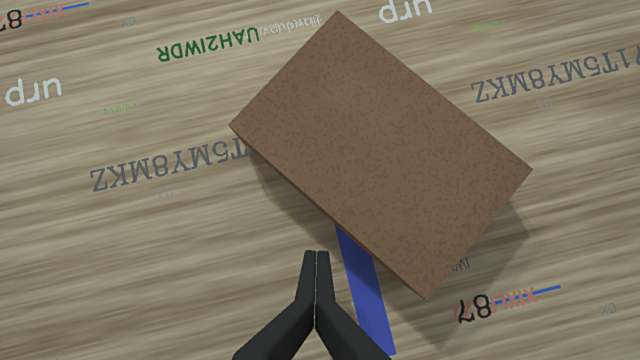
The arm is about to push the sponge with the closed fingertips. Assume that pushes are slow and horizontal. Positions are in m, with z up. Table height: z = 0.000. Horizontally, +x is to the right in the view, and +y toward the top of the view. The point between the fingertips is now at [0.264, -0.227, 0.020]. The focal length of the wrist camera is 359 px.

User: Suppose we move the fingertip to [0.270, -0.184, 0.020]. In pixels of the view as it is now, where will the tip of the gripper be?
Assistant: [330, 154]

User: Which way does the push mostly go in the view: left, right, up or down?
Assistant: up

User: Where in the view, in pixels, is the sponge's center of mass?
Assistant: [374, 154]

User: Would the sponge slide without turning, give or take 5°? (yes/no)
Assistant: no

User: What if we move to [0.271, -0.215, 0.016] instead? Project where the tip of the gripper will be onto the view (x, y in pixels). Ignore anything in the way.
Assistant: [335, 232]
